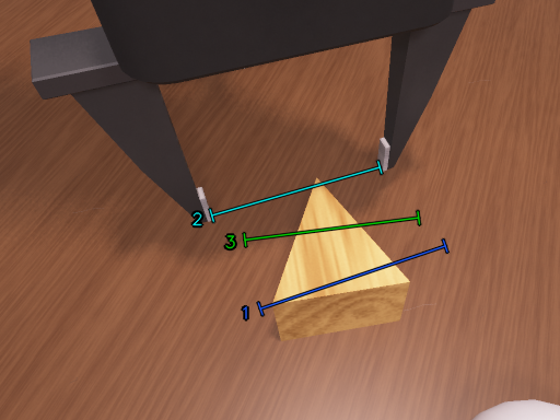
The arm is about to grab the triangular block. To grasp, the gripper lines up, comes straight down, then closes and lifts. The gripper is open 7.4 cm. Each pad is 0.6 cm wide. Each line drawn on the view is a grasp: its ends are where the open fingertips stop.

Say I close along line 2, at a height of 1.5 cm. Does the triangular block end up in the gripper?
No.
